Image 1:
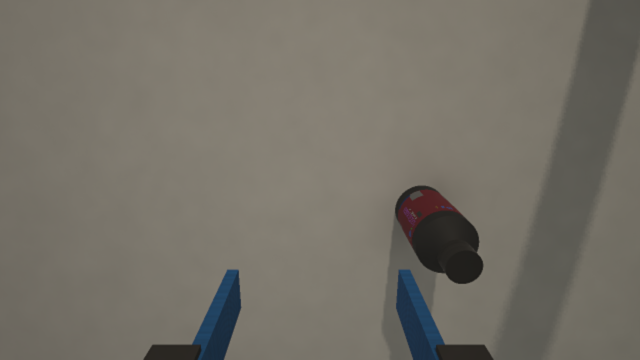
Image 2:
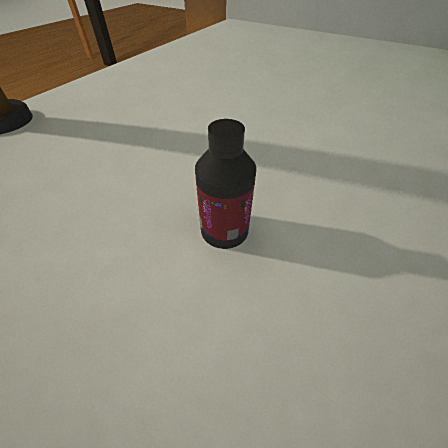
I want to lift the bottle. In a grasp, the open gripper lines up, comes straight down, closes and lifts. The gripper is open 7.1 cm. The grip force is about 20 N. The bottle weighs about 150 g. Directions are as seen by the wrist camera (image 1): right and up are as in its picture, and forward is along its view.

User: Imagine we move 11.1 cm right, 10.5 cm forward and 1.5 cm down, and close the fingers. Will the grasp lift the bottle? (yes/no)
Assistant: yes

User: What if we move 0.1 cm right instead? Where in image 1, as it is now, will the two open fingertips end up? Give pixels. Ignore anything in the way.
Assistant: (243, 287) and (399, 287)

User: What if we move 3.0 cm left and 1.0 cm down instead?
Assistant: (175, 309) and (331, 309)
